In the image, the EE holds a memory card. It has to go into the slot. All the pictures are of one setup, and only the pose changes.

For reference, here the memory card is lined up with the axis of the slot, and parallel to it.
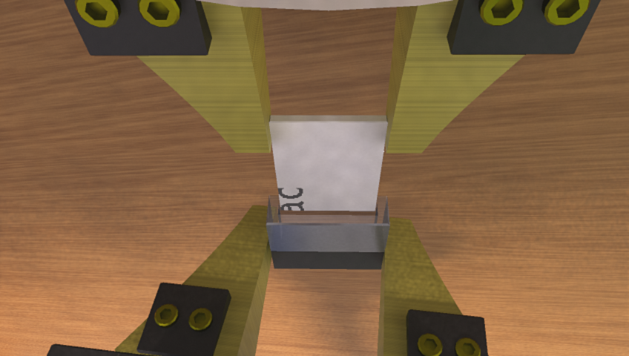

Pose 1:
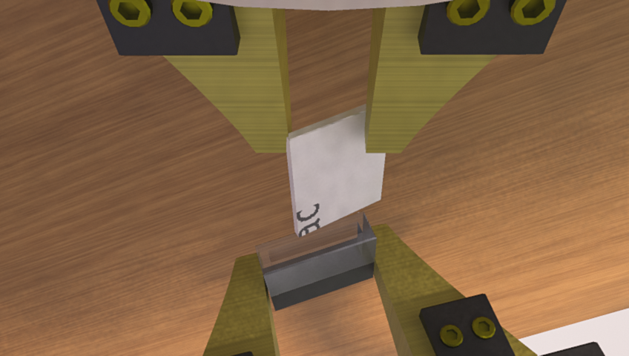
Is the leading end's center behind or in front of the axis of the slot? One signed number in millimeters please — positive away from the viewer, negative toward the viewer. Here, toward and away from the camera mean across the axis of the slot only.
+2
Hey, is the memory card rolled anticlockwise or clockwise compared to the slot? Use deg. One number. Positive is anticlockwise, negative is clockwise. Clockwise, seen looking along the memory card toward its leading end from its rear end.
+11

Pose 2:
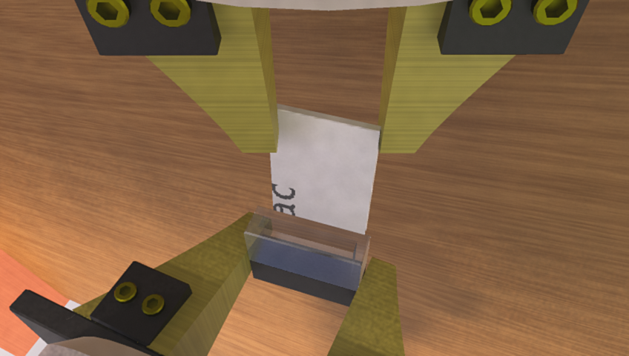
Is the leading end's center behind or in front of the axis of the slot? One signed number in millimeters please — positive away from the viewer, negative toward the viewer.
+1
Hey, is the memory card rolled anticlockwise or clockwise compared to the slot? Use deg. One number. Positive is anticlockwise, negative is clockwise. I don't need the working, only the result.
0

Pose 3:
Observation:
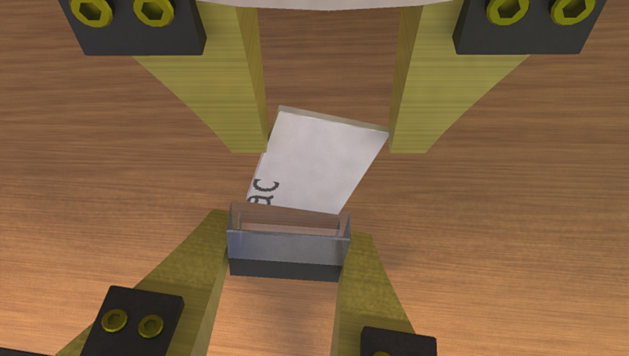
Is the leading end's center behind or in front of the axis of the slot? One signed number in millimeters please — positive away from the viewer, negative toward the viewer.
+3
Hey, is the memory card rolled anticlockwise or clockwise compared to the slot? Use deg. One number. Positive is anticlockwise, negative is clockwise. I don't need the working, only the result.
+4

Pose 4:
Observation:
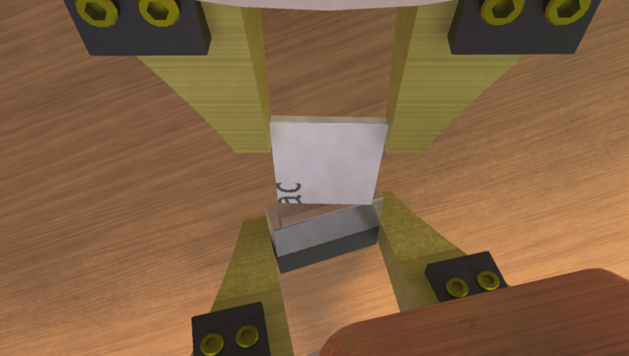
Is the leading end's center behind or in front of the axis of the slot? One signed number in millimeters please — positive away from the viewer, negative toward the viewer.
-4
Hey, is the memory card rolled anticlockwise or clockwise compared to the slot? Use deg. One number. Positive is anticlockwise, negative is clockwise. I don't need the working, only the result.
-20

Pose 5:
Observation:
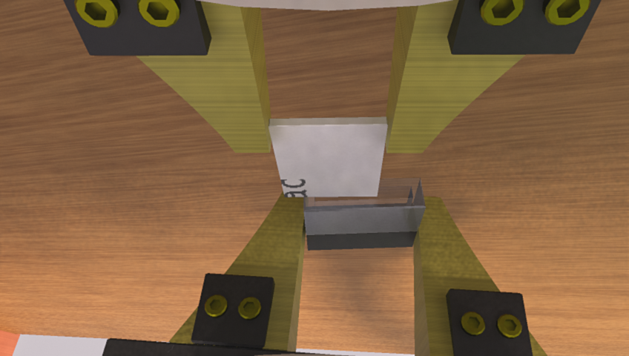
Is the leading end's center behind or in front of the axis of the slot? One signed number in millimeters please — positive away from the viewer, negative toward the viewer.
-1
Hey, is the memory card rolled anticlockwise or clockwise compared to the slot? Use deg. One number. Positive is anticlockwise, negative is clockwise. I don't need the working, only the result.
-2
